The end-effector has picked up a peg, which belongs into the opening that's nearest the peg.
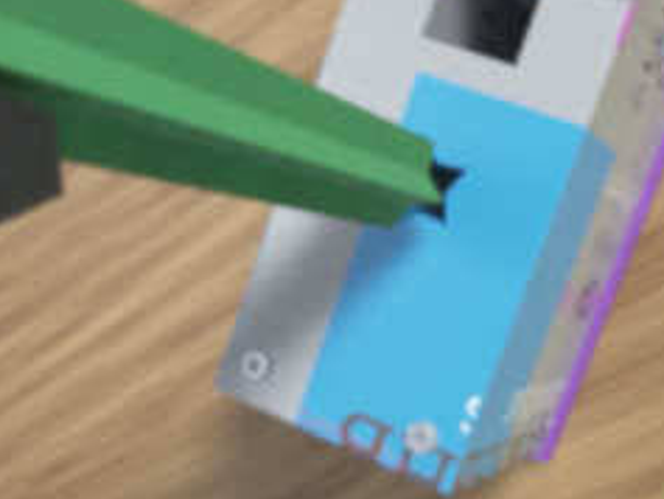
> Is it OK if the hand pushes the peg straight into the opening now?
No. Twist the peg 27.9° clockwise, as seen from its back end. Then slide it straight in.

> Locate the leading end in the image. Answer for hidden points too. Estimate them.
[402, 179]

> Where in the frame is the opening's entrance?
[419, 185]

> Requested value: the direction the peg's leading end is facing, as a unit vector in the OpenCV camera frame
[0.33, -0.02, 0.94]

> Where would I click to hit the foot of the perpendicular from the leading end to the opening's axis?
[402, 179]

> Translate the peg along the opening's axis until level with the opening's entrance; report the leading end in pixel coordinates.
[419, 185]

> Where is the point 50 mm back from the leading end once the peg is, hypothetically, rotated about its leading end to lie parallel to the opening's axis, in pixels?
[185, 106]
